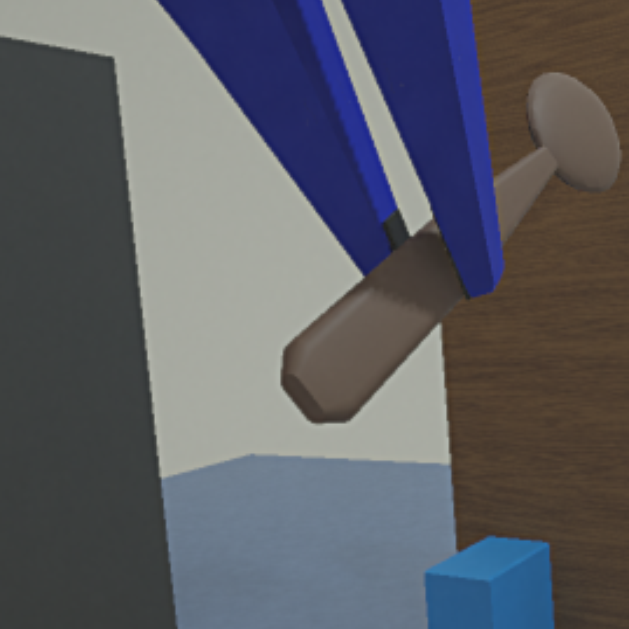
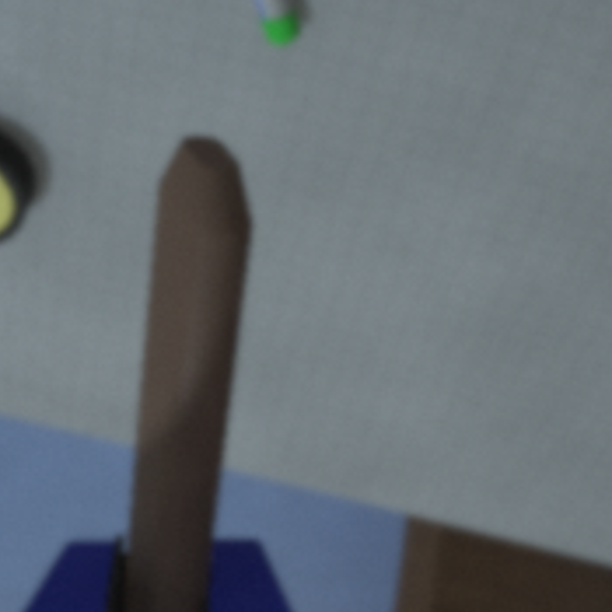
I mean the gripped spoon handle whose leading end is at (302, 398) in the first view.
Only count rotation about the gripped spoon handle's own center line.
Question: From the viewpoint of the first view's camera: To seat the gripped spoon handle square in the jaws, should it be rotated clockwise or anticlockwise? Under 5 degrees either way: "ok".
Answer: clockwise

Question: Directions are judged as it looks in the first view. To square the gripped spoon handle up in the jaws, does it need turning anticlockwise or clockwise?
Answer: clockwise

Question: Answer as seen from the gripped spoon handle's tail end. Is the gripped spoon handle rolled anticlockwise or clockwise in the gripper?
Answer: clockwise

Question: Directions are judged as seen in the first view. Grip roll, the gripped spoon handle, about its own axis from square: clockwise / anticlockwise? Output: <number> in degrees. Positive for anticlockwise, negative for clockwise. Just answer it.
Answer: +17
